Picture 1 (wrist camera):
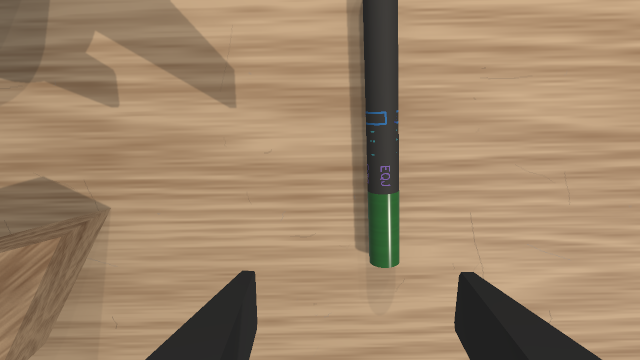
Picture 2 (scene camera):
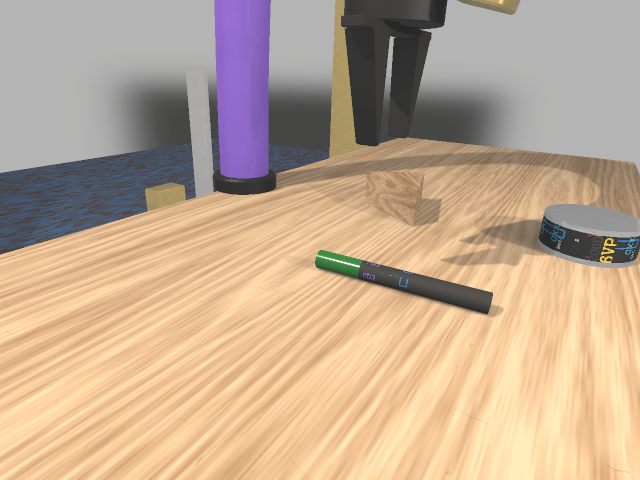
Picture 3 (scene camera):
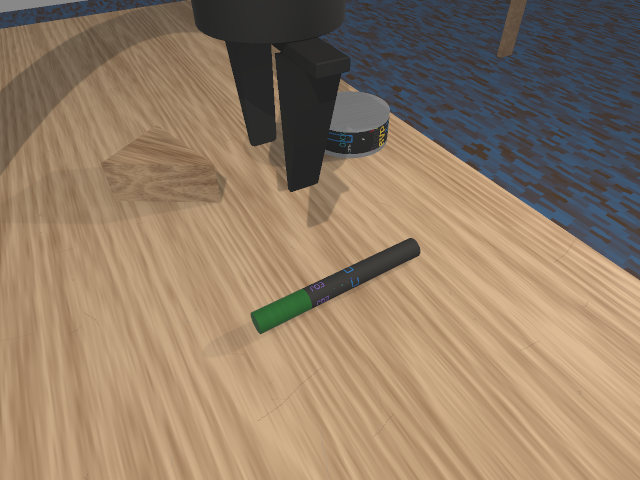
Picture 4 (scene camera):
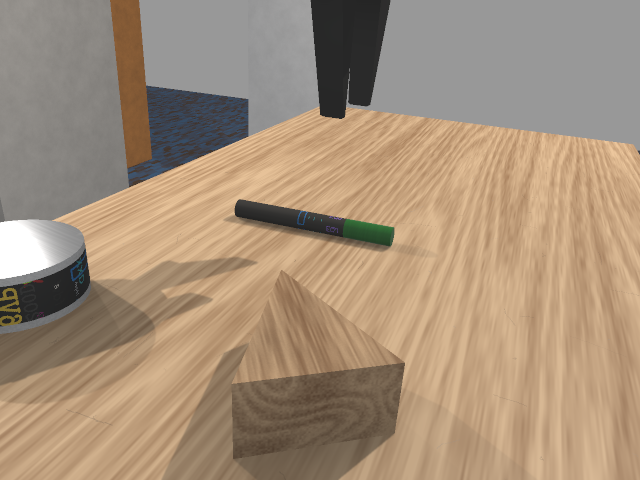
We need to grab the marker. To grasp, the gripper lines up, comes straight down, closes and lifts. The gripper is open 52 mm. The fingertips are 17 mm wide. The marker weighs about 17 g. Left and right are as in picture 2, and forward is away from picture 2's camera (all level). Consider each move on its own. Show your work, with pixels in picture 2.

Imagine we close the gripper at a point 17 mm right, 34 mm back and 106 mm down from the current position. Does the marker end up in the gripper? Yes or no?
Open fingertips: (384, 297) and (410, 272)
Their height above the table: 4 mm
Way in: clear.
The fingers overlap it by 12 mm from their tips.
Width at the pads: 16 mm
Once gripped, the pads press on it head-on.
Weight: about 17 g
Center of mass: (396, 279), 2 mm horizontally from the middle of where it's gripped
The pads can hold that.
Answer: Yes

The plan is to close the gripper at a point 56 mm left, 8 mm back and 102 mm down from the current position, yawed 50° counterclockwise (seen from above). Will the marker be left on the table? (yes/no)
Open fingertips: (300, 251) and (317, 276)
Their height above the table: 7 mm
Way in: clear.
The fingers overlap it by 7 mm from their tips.
They only catch its edge, so the first finger pushes it aside.
Answer: yes
